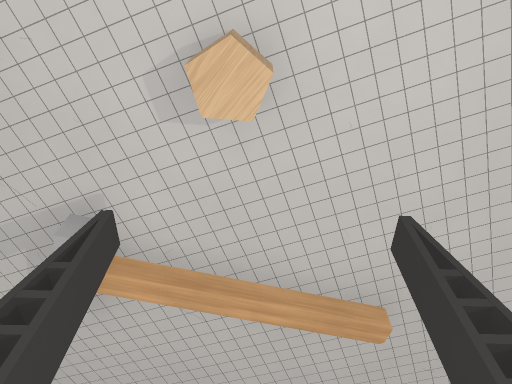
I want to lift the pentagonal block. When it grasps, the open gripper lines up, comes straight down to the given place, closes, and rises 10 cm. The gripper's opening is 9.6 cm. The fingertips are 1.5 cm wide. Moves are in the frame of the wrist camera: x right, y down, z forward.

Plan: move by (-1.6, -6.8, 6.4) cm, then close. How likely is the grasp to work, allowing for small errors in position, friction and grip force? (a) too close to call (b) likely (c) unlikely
b

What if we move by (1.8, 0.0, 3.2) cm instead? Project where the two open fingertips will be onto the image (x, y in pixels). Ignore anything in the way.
(186, 220) and (408, 224)

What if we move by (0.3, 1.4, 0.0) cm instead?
(126, 267) and (404, 272)

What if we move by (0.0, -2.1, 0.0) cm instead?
(116, 166) and (394, 171)

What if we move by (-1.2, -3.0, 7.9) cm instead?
(149, 160) and (320, 163)

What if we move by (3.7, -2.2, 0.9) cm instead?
(225, 164) and (485, 169)

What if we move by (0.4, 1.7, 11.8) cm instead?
(189, 236) and (334, 238)
